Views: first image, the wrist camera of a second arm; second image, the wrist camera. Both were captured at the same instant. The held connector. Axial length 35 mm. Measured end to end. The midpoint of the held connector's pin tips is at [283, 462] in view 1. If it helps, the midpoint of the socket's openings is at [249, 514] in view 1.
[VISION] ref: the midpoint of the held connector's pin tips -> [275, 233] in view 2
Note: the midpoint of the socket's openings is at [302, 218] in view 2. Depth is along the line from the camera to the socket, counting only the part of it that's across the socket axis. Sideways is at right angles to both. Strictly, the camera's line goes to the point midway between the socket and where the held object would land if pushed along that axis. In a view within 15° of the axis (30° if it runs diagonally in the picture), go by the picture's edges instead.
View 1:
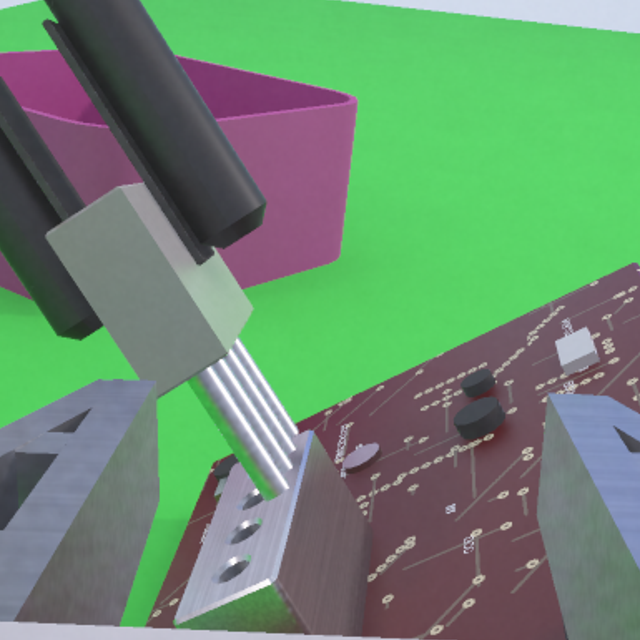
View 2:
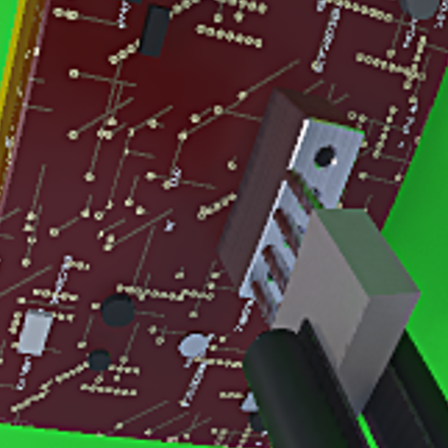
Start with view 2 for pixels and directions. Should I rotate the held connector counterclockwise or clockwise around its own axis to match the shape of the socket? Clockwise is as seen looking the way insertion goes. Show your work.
Across its leading end, its midline runs from [266, 233] to [283, 232]
Matched to the socket, that would run from [267, 232] to [282, 234]
So it's rolled about 9° counterclockwise
Answer: Clockwise
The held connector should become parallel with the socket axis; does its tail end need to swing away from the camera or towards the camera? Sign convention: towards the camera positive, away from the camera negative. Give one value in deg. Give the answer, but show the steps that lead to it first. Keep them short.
Leading end at [275, 233]
30 mm back along its center line: [341, 356]
If it were straight, that would be at [340, 336]
The difference has a component of 17.9 px away from the camera
At about 4.63 px/mm, that's 17.9 / 4.63 = 3.9 mm
Its tail end leans asin(3.9 / 30) = 7° that way, so its leading end points towards the camera
Answer: 7
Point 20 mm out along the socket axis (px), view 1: [158, 371]
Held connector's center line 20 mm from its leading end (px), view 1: [189, 317]
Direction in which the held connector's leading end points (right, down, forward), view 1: [0.54, 0.84, 0.12]
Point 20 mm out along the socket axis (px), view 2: [346, 278]
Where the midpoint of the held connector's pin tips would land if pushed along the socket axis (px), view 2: [269, 224]
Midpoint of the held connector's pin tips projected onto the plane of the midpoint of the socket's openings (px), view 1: [296, 483]
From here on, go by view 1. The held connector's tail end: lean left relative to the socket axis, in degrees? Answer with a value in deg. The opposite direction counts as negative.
1
